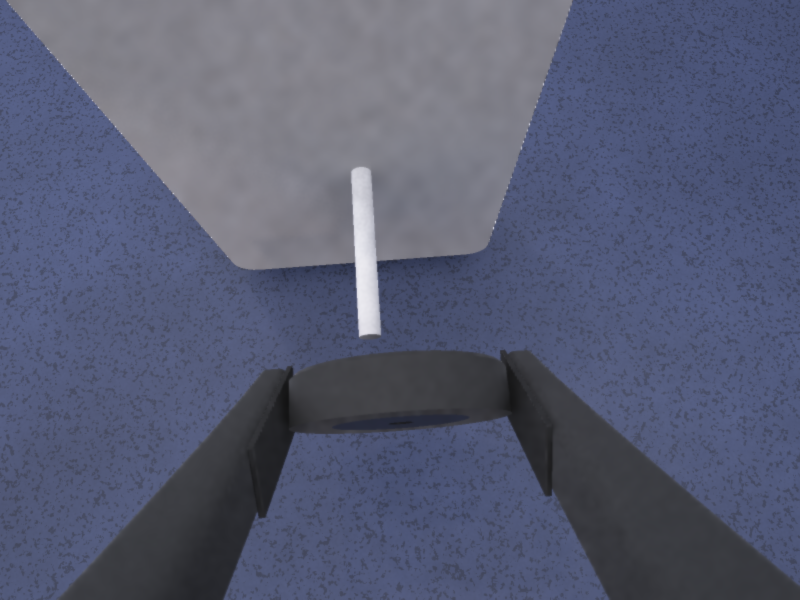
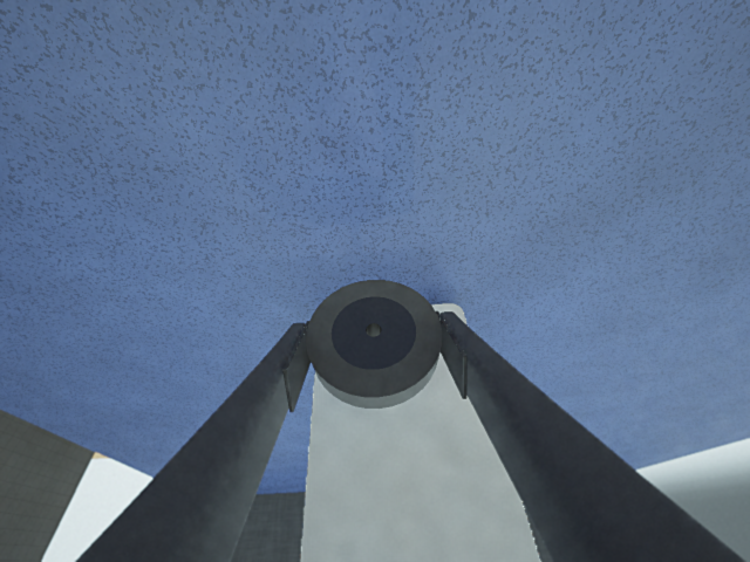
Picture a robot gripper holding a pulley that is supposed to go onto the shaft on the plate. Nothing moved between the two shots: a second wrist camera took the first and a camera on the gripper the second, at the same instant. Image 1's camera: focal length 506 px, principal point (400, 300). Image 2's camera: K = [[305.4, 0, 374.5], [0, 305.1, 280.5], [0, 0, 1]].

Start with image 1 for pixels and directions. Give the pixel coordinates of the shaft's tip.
(370, 336)

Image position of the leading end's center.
(397, 373)

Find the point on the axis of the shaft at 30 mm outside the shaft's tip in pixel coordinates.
(379, 503)

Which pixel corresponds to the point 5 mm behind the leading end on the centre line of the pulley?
(399, 400)

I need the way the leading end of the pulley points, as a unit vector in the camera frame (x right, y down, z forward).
[-0.07, -0.95, 0.32]

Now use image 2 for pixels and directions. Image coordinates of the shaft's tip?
(390, 361)

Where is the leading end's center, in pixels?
(375, 345)

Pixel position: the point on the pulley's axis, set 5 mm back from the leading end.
(374, 337)

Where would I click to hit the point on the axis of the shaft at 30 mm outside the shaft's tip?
(389, 308)

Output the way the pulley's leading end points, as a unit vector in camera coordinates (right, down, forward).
[0.05, 0.66, 0.75]

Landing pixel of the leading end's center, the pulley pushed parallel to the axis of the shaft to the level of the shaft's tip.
(375, 355)

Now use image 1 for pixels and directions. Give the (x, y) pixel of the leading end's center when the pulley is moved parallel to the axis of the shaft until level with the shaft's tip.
(394, 338)

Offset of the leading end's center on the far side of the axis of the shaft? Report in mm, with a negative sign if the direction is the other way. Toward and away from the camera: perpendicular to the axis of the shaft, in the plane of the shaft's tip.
2.2
